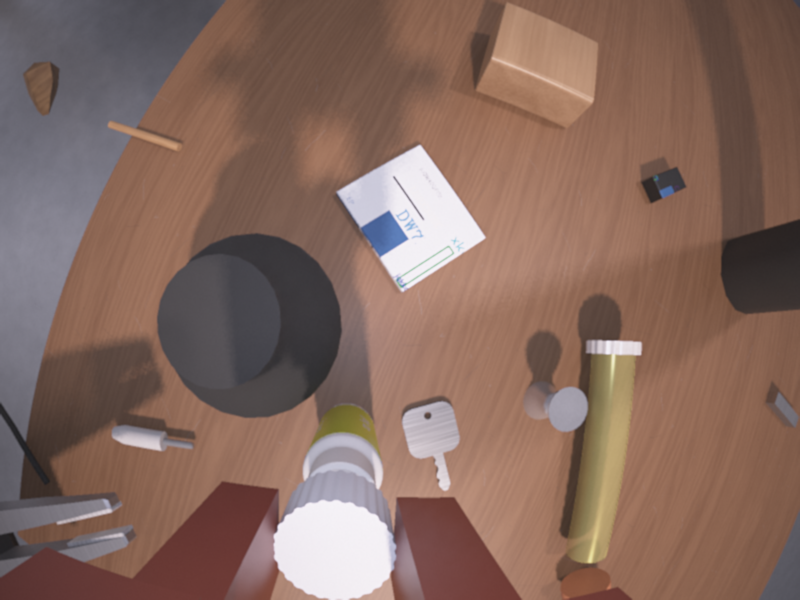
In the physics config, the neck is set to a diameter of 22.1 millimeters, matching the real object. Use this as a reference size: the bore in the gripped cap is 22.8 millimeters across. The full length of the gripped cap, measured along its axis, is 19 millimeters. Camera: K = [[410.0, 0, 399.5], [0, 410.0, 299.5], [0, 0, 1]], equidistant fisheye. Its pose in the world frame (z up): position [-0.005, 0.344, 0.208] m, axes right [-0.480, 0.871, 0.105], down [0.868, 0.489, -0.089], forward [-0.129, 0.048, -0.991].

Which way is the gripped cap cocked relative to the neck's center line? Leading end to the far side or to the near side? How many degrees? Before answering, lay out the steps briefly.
Leading end at (338, 516)
10 mm back along its center line: (336, 534)
If it were straight, that would be at (337, 533)
The difference has a component of 0.9 px to the far side
At about 3.48 px/mm, that's 0.9 / 3.48 = 0.3 mm
Its back end leans asin(0.3 / 10) = 2° that way, so its leading end points to the near side
So: 2° to the near side

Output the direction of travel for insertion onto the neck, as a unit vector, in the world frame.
[0.00, 0.00, -1.00]

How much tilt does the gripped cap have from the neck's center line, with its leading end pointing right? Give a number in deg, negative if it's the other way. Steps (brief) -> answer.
Leading end at (338, 516)
10 mm back along its center line: (336, 534)
If it were straight, that would be at (337, 533)
The difference has a component of 0.6 px left
At about 4.16 px/mm, that's 0.6 / 4.16 = 0.1 mm
Its back end leans asin(0.1 / 10) = 1° that way, so its leading end points right
So: 1

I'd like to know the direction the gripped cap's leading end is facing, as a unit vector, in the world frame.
[-0.03, 0.00, -1.00]

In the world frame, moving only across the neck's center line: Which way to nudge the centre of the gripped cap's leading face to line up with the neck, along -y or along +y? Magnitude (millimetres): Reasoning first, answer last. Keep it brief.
Move right ≈ 0.1 mm, along [-0.38, 0.92, 0.00]
Move to the far side ≈ 0.0 mm, along [0.92, 0.38, 0.00]
y: 0.1 × 0.92 + 0.0 × 0.38 = 0.1 mm
So: 0.1 mm +y
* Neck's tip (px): (340, 496)
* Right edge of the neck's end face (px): (375, 499)
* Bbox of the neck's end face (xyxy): [305, 464, 375, 526]
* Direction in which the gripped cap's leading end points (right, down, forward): [-0.09, 0.06, 0.99]
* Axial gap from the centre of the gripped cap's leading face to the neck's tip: 14.7 mm
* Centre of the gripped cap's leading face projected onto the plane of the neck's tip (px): (340, 496)
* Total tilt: 2°
